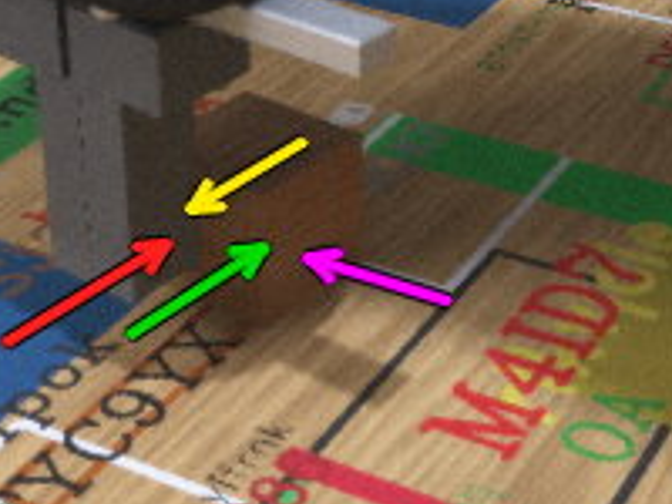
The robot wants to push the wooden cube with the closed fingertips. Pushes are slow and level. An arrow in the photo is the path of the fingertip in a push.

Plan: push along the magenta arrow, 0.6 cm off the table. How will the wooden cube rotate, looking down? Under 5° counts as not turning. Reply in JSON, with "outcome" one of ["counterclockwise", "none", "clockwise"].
{"outcome": "none"}
